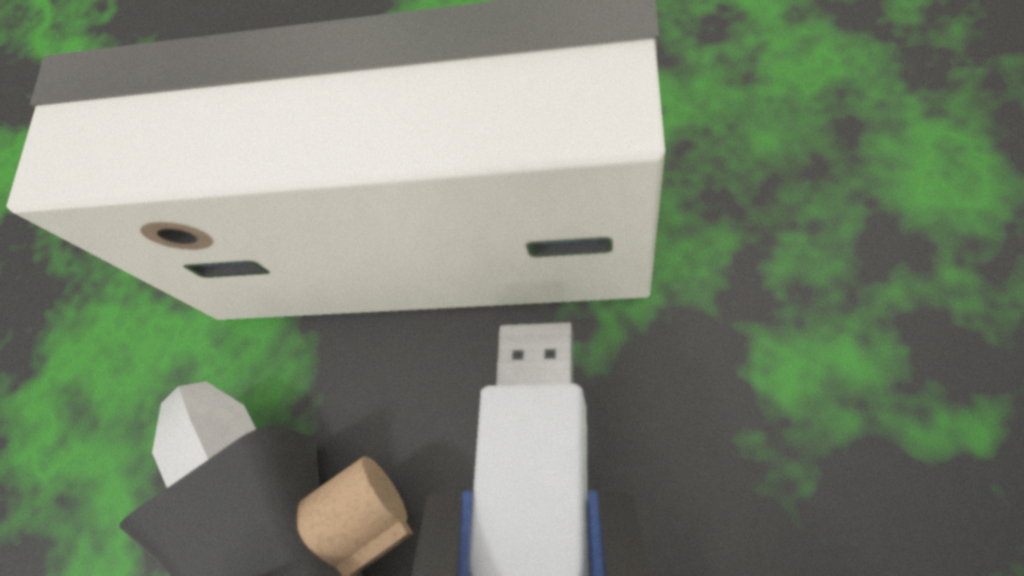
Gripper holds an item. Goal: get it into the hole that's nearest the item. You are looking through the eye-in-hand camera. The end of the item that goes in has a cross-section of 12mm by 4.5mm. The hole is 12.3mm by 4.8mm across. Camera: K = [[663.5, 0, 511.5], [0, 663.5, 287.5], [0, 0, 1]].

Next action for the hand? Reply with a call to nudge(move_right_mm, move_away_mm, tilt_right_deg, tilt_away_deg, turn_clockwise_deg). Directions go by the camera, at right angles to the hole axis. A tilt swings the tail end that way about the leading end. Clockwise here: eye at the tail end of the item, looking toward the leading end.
nudge(5.8, -6.4, 2, 10, 1)

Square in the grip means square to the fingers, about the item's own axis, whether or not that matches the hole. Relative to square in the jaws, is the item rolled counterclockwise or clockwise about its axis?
Counterclockwise

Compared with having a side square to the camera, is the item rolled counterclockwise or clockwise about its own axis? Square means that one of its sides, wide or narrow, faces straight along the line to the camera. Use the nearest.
Counterclockwise
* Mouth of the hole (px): (569, 247)
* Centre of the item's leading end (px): (536, 329)
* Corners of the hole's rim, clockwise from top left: (531, 243), (606, 238), (607, 250), (534, 255)
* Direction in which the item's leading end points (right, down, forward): [0.05, -0.86, 0.51]
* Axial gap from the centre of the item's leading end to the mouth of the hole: 12.2 mm
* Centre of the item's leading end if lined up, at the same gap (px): (571, 317)
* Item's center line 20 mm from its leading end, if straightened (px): (538, 450)
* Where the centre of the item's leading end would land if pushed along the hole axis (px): (536, 262)
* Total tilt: 11°
